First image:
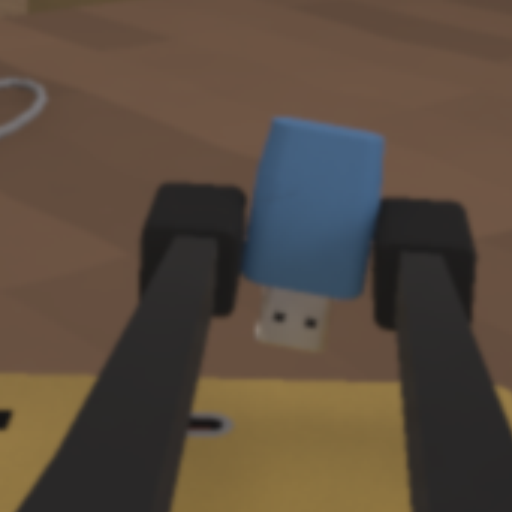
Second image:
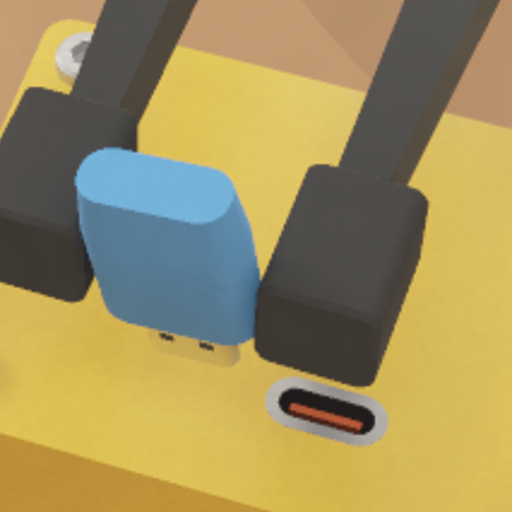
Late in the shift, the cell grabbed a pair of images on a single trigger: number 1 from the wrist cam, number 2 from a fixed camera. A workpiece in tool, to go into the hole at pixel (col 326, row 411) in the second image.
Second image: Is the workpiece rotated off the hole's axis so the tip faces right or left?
Right

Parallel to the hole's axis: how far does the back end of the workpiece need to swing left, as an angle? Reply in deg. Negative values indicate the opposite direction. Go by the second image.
-10

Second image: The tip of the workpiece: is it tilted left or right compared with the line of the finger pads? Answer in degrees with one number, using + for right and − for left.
+6

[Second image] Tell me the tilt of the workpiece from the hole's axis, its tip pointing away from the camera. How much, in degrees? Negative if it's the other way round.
+5

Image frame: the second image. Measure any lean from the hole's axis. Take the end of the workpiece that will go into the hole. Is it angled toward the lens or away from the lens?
Away from the lens

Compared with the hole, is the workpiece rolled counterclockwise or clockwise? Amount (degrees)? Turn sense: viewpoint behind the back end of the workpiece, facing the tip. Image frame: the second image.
Clockwise, 2 degrees

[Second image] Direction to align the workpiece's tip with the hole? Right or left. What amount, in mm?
Right, 12.2 mm

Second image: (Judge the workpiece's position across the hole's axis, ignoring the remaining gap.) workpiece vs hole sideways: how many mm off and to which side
12.2 mm, left

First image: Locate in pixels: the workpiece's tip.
(290, 345)

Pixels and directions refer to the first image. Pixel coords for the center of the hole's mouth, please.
(184, 424)

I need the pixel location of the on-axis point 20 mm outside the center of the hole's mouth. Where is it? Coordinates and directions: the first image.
(186, 255)

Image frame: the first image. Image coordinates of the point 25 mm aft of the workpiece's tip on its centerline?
(327, 131)

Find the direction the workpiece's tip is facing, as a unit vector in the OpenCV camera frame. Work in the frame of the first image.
[-0.17, 0.98, 0.03]

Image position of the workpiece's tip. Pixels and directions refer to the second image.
(196, 348)

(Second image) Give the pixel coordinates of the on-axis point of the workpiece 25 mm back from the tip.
(154, 188)

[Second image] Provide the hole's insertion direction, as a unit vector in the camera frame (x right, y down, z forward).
[0.02, 0.54, 0.84]

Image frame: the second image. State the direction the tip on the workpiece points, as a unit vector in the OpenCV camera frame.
[0.20, 0.49, 0.85]

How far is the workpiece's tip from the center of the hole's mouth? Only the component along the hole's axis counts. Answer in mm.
8.5 mm

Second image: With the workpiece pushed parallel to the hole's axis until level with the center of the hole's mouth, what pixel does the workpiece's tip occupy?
(191, 401)

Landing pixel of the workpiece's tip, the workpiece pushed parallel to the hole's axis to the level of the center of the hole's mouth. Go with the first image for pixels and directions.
(288, 414)

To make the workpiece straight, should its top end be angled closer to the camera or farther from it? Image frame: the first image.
It should be angled closer to the camera.

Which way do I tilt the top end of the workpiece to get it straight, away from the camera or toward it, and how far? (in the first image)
Toward the camera, 6 degrees

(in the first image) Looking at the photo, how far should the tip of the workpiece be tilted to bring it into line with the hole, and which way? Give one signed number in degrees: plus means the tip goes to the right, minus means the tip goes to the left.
9°

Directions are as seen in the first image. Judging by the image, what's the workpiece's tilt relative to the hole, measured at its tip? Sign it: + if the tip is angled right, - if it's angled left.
-9°

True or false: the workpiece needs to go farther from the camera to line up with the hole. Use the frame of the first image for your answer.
False

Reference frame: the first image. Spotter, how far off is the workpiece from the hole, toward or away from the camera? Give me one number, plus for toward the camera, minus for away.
-2.6 mm
